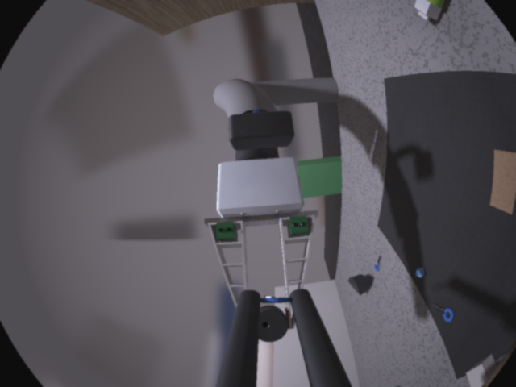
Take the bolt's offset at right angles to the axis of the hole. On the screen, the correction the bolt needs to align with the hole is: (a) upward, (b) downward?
(b) downward
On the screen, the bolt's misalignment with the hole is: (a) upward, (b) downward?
(a) upward
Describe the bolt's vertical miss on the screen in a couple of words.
Too far up
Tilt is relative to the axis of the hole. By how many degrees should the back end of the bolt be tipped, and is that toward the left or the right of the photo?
10°, toward the left.
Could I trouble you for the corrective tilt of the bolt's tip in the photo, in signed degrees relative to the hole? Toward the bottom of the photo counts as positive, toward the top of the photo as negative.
-6°
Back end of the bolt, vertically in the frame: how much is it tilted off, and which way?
6°, up
